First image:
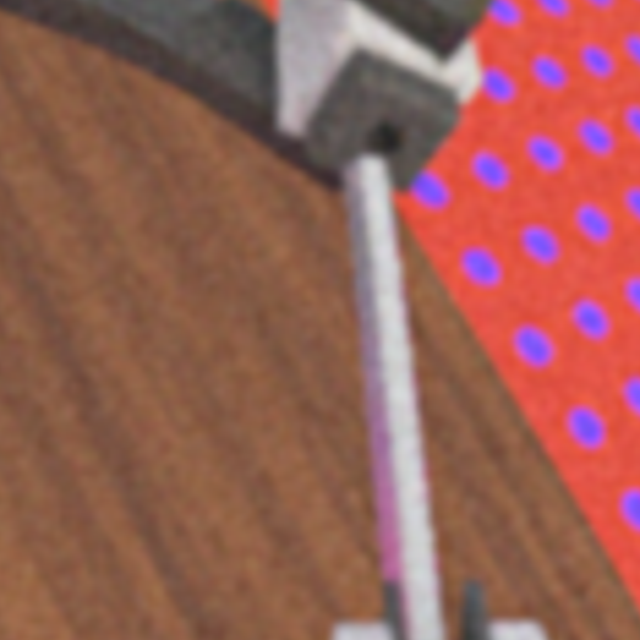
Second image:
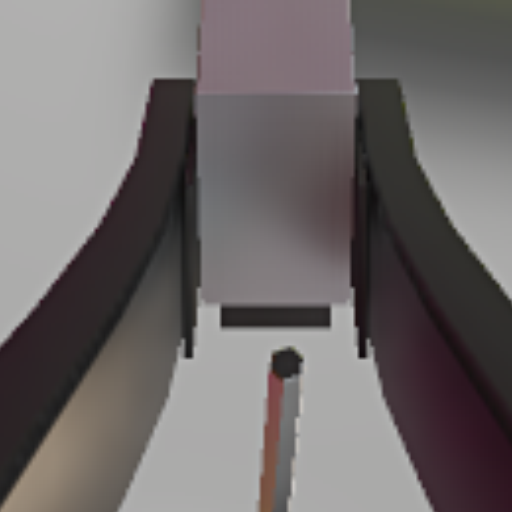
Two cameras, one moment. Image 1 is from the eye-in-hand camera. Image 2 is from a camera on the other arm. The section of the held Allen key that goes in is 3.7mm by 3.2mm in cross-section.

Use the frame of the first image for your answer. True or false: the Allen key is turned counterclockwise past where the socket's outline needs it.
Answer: True
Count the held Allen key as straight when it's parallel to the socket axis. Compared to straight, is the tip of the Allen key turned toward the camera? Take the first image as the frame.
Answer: Yes
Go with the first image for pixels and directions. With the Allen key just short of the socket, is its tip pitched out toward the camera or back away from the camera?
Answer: Out toward the camera
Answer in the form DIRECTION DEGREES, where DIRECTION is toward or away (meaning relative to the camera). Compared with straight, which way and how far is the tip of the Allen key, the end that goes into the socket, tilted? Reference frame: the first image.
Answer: toward 4
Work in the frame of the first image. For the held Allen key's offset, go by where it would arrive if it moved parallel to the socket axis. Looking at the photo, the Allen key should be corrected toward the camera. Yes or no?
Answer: No
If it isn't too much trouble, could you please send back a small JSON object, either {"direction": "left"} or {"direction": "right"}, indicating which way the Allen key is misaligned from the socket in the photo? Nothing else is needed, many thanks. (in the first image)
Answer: {"direction": "left"}
